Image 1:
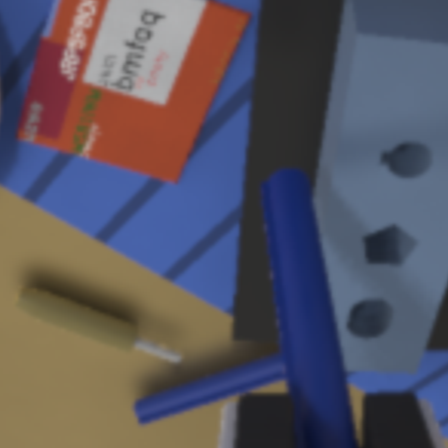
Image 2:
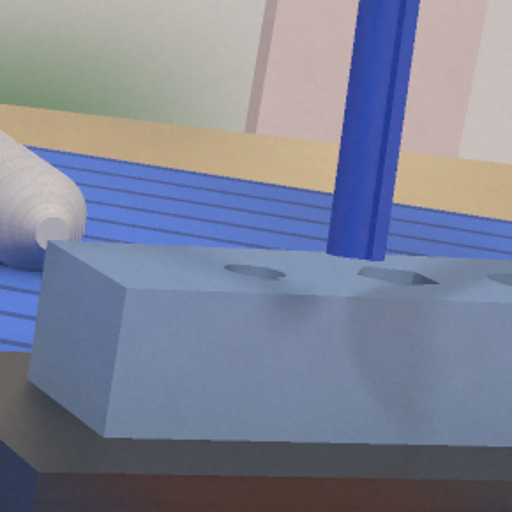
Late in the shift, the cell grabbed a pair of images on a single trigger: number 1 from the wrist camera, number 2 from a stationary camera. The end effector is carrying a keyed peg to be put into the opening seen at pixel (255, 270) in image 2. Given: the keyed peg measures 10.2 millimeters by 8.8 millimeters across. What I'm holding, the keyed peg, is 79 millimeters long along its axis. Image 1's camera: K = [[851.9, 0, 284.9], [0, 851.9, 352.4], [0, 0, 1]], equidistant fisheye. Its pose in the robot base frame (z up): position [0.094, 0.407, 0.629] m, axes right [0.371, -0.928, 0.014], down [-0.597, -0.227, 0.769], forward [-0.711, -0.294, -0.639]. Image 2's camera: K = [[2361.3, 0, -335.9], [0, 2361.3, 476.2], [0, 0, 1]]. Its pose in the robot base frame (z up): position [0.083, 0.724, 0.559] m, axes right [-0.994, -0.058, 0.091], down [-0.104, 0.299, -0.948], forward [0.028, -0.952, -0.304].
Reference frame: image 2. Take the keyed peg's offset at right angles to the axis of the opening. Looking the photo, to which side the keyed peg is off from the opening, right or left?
Right
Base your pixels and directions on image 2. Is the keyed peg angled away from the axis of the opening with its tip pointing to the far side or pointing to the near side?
near side
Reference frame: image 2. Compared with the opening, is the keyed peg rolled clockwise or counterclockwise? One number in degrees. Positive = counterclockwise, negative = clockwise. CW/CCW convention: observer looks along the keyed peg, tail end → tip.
6
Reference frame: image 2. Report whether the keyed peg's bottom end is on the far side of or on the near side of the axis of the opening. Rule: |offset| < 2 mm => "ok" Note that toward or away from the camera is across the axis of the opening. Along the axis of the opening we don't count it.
near side
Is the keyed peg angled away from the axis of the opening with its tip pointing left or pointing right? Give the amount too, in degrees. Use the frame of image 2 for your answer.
3 degrees right
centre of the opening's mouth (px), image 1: [410, 161]
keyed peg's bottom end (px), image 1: [288, 184]
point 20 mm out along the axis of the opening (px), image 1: [422, 221]
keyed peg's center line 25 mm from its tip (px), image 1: [302, 269]
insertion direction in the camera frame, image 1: [-0.01, -0.77, 0.64]
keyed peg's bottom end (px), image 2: [355, 255]
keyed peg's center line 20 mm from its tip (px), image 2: [372, 124]
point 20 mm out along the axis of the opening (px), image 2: [275, 150]
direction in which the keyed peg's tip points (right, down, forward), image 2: [-0.07, 0.97, 0.22]
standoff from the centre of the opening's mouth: 0.88 cm
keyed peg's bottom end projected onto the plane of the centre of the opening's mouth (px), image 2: [345, 311]
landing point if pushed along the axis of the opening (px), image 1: [288, 159]
